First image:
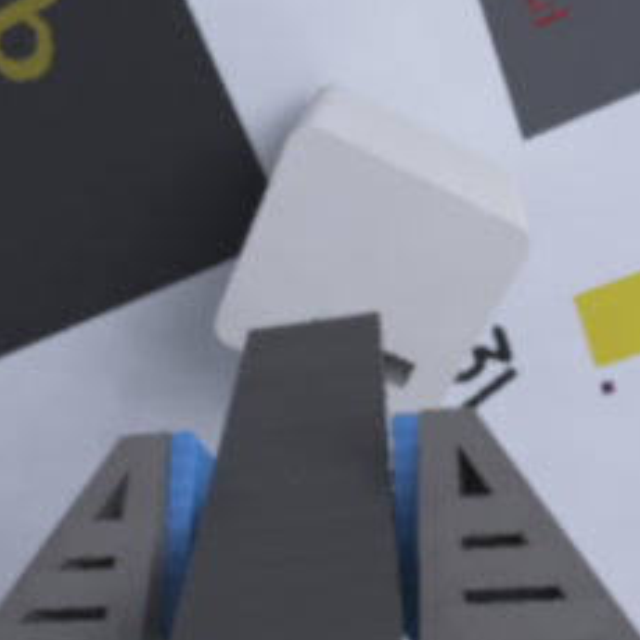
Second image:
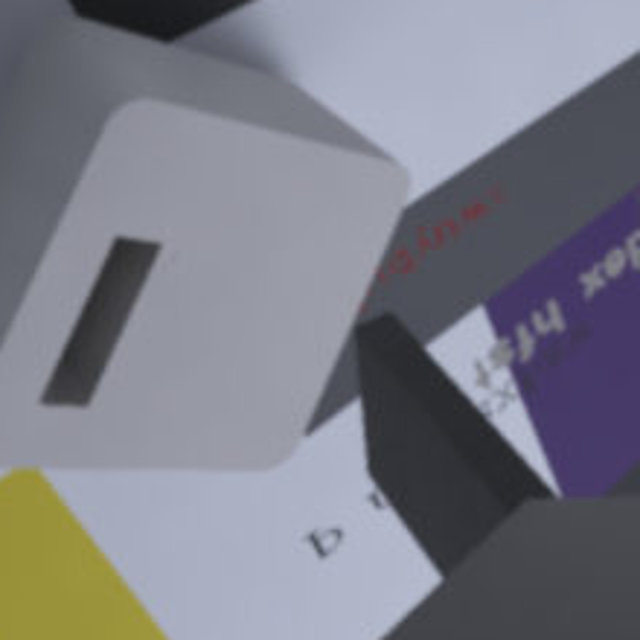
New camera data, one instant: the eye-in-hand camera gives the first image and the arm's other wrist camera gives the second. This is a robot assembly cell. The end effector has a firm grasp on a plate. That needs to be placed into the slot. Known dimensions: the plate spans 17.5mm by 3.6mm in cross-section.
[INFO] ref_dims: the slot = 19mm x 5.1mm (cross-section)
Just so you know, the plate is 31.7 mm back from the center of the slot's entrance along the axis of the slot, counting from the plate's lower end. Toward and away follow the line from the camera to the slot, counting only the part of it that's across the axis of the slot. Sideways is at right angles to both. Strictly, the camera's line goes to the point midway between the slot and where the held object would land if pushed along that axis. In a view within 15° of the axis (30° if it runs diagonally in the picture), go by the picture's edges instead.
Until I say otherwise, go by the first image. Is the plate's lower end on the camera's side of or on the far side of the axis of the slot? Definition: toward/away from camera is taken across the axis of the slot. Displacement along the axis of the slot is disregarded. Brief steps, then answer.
The first image: tip at (315, 332), slot at (359, 354)
The second image: tip at (377, 393), slot at (101, 322)
Let g be the gap along the axis, d the offset away from the first image's camera, and s the offset to the right in the first image
s ≈ -7.1 mm
In the first image it looks -1.7 mm out along the axis: 0.4 g + 0.91 d + 0.05 s = -1.7
In the second image it looks 18.6 mm out along the axis: 0.53 g - 0.45 d + 0.72 s = 18.6
Solving: g = 31.7 mm, d = -15.4 mm
Answer: camera's side
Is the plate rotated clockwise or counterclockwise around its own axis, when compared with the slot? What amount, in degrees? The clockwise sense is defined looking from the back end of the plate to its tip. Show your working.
Across its tip, its midline runs from (251, 341) to (380, 323)
Matched to the slot, that would run from (254, 306) to (374, 358)
So it's rolled about 33° counterclockwise
Answer: 33° counterclockwise
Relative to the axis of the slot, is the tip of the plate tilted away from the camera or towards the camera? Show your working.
Tip at (315, 332)
50 mm back along its center line: (296, 536)
If it were straight, that would be at (253, 545)
The difference has a component of 17.5 px towards the camera
At about 9.06 px/mm, that's 17.5 / 9.06 = 1.9 mm
Its back end leans asin(1.9 / 50) = 2° that way, so its tip points away from the camera
Answer: away
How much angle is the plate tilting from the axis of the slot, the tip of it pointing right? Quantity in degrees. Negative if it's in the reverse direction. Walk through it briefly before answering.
Tip at (315, 332)
50 mm back along its center line: (296, 536)
If it were straight, that would be at (253, 545)
The difference has a component of 40.9 px right
At about 11.13 px/mm, that's 40.9 / 11.13 = 3.7 mm
Its back end leans asin(3.7 / 50) = 4° that way, so its tip points left
Answer: -4
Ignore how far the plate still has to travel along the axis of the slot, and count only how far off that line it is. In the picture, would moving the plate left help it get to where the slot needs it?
No
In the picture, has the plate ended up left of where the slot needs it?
Yes
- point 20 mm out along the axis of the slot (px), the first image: (349, 407)
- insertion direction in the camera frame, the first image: [0.12, -0.55, 0.82]
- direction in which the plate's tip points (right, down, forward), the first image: [0.04, -0.54, 0.84]
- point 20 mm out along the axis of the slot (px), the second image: (154, 422)
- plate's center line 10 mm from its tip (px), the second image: (431, 459)
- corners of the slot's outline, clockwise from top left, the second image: (116, 235), (163, 243), (87, 407), (37, 404)
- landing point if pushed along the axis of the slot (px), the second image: (257, 252)
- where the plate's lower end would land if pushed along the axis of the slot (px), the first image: (337, 256)
